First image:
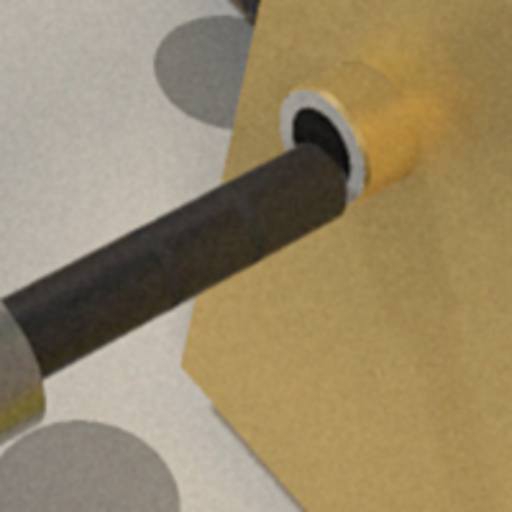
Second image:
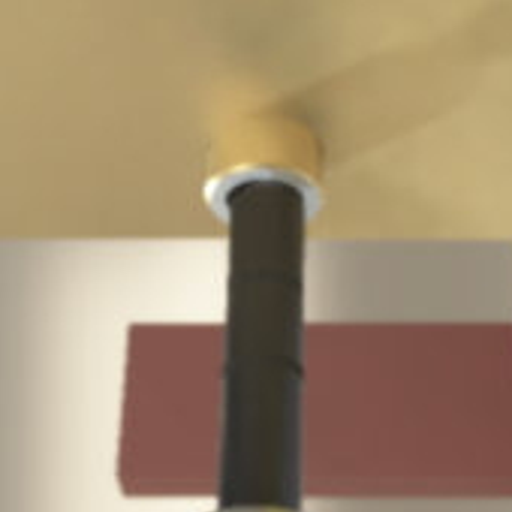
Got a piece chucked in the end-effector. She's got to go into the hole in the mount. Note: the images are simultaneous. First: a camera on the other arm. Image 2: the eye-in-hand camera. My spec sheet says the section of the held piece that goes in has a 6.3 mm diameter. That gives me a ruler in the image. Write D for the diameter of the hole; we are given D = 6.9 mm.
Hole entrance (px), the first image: [321, 148]
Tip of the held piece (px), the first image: [328, 176]
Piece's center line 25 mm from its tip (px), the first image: [58, 320]
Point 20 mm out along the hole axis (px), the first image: [111, 257]
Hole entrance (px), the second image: [264, 201]
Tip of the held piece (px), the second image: [267, 197]
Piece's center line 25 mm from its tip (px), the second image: [260, 472]
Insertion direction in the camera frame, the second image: [0.00, -0.85, 0.52]
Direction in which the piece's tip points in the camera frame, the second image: [0.00, -0.85, 0.52]
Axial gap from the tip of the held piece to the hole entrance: 1 mm
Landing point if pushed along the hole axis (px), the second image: [268, 186]
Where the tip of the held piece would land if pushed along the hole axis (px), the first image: [339, 170]
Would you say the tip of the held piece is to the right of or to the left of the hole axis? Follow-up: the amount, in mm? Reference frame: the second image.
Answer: 0 mm
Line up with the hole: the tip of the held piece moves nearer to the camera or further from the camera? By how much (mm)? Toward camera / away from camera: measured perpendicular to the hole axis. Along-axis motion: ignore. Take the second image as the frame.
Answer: Further, 2 mm
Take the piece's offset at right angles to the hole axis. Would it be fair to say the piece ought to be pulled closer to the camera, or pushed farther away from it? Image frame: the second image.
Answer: pushed
